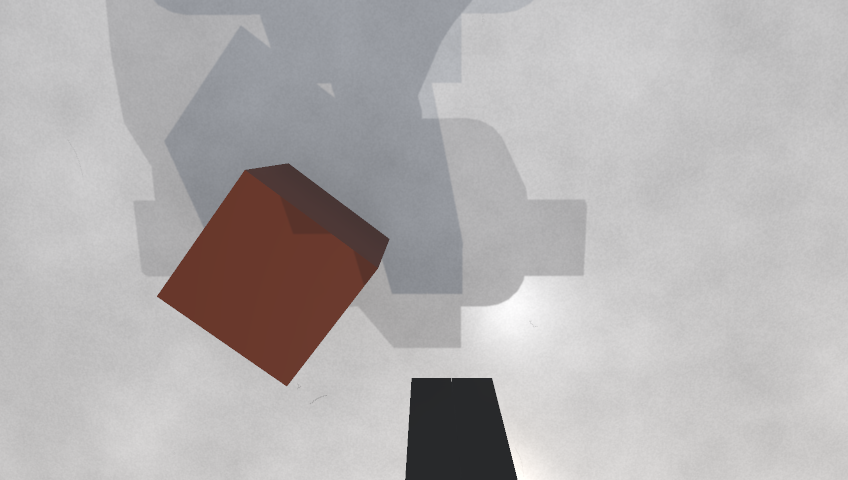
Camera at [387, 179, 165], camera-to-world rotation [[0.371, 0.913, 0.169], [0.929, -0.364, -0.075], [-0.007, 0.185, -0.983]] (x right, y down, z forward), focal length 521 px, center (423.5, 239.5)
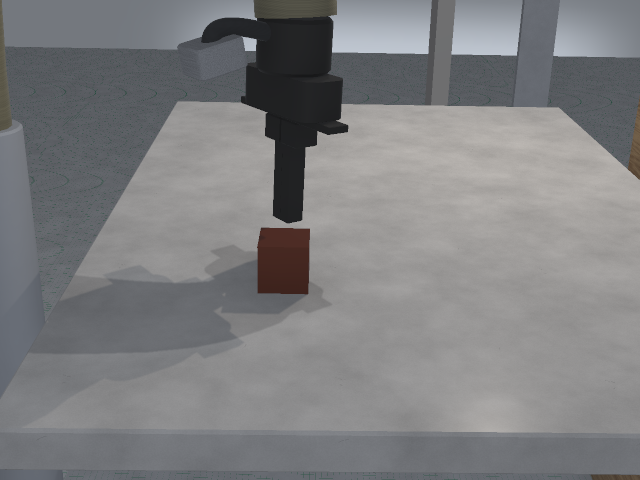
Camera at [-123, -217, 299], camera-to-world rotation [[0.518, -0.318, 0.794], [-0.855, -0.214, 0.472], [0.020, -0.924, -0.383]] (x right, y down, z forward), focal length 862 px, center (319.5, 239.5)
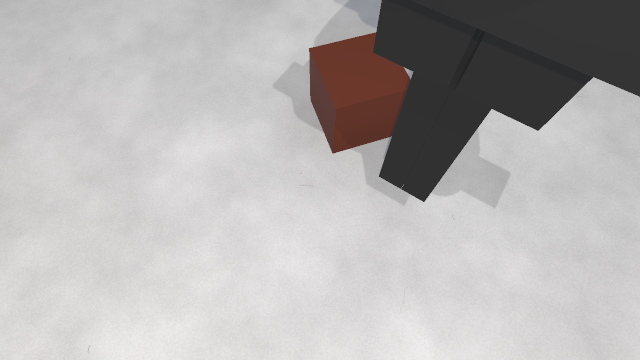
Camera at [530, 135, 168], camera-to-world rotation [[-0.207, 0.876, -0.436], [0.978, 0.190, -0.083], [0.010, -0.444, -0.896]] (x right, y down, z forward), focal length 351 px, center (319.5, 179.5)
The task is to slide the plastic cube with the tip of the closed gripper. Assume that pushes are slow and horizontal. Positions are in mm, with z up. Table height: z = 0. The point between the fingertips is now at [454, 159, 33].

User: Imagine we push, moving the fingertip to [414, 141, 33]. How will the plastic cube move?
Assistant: It slides, and turns counterclockwise by about 15° (seen from above).
